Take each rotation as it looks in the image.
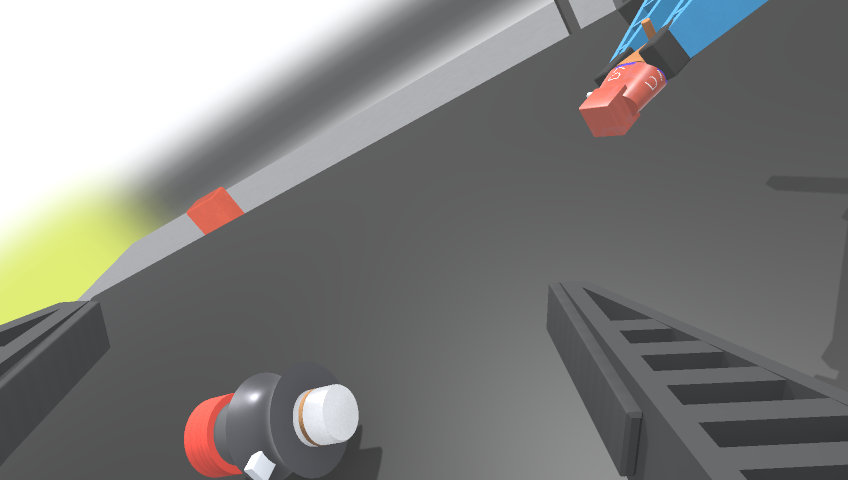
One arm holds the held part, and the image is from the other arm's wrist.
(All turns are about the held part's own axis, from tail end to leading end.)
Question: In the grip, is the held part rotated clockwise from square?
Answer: Yes
